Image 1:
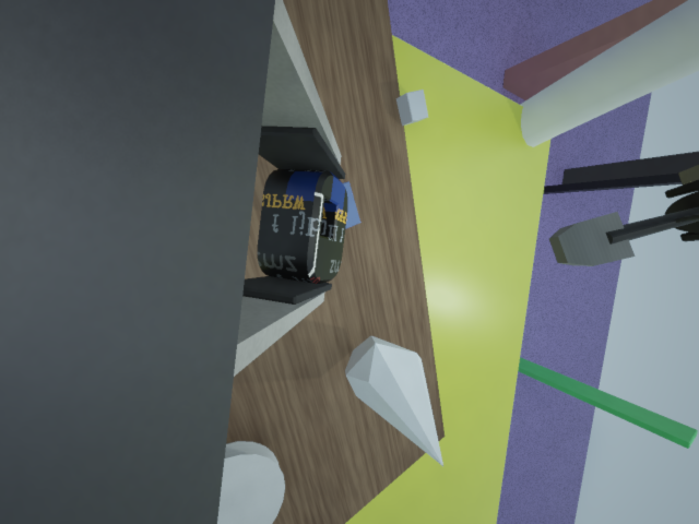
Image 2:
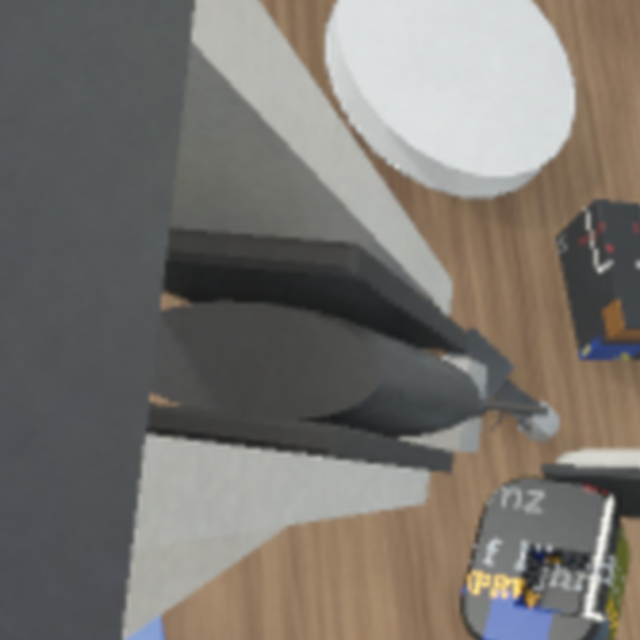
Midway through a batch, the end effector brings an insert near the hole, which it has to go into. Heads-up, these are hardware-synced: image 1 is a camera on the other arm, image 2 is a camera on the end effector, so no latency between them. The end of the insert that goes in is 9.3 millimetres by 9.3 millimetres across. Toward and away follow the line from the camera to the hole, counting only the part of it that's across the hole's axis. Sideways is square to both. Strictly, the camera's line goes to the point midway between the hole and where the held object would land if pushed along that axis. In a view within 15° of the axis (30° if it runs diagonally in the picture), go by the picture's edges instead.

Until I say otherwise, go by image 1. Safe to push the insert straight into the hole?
No. Swing the insert's rear end 24° down in the image, pivoting on its tip. Shift the insert 2.5 mm up in the image and 1.5 mm towards the camera. Then guide it straight in.
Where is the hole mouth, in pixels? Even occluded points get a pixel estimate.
[330, 219]
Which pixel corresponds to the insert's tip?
[557, 250]
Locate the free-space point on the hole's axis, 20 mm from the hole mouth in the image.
[402, 225]
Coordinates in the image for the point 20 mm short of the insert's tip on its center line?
[673, 220]
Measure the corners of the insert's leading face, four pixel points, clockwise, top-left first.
[548, 238], [558, 236], [567, 263], [557, 263]
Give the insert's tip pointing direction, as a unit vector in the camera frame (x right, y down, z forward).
[-0.90, 0.29, 0.33]
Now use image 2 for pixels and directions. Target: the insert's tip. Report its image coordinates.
[451, 407]
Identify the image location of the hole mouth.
[552, 579]
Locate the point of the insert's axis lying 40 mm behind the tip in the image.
[280, 369]
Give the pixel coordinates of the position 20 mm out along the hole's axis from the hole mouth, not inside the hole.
[526, 537]
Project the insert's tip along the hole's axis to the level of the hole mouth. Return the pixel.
[545, 564]
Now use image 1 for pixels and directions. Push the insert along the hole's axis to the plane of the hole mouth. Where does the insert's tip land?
[331, 228]
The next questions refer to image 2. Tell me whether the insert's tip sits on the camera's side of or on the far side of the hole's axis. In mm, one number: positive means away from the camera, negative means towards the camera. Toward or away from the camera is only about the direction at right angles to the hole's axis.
2.9
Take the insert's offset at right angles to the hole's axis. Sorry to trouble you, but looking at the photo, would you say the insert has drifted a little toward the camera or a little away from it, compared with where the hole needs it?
away
